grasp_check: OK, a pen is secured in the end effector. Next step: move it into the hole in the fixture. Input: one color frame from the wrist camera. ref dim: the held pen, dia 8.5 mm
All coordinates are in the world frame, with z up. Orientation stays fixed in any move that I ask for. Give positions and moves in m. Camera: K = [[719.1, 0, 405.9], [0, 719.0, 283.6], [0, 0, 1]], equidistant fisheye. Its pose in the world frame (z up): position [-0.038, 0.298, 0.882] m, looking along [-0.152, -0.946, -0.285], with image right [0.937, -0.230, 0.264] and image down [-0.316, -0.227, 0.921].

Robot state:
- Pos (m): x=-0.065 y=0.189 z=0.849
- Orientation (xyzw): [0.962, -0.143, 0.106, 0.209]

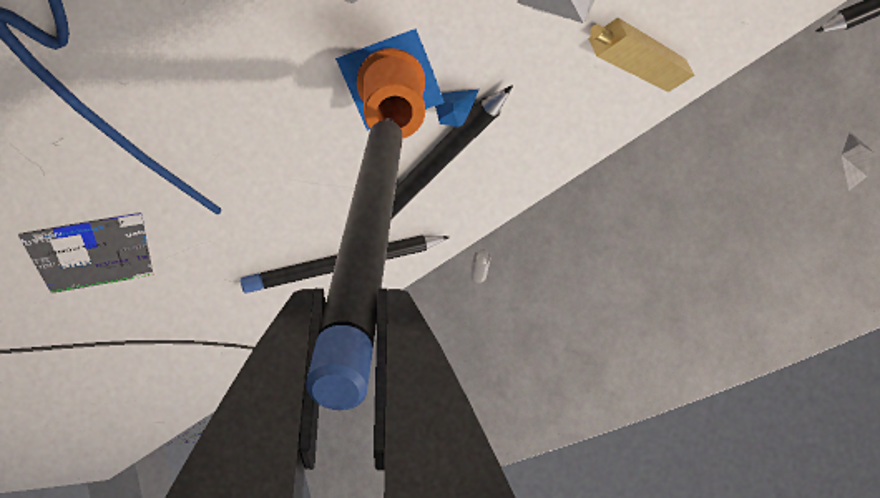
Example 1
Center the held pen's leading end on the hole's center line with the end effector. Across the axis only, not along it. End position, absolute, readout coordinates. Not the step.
x=-0.063 y=0.189 z=0.849
